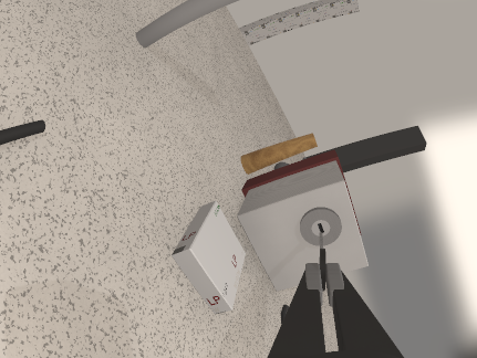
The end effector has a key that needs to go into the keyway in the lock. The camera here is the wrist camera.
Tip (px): [320, 235]
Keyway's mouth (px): [320, 228]
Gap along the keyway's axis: 6.3 mm
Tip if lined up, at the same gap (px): [321, 232]
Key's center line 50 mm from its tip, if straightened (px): [325, 276]

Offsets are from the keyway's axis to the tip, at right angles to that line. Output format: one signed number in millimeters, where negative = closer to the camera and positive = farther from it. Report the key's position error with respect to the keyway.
2.4

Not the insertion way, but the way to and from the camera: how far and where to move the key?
2.4 mm closer to the camera

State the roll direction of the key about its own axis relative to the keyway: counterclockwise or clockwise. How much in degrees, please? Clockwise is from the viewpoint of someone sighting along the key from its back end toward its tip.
Can't tell exactly from this view: somewhere between 42° clockwise and 13° clockwise. A closer look or another angle would help.
